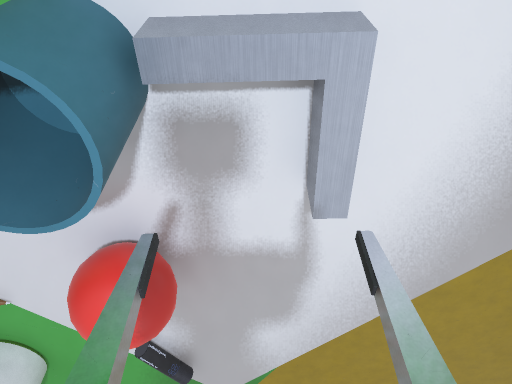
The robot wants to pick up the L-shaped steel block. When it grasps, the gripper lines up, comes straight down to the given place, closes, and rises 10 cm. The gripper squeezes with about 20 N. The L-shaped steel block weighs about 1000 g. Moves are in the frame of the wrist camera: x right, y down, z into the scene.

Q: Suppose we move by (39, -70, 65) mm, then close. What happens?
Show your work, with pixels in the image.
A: Open fingertips: (265, 85) and (398, 83)
Their height above the table: 12 mm
Way in: clear.
The fingers overlap it by 21 mm from their tips.
Width at the pads: 20 mm
Once gripped, the pads press on it head-on.
Weight: about 1000 g
Center of mass: (293, 93), 22 mm horizontally from the middle of where it's gripped
The pads can hold that.
Answer: It's held firmly, and lifts cleanly.
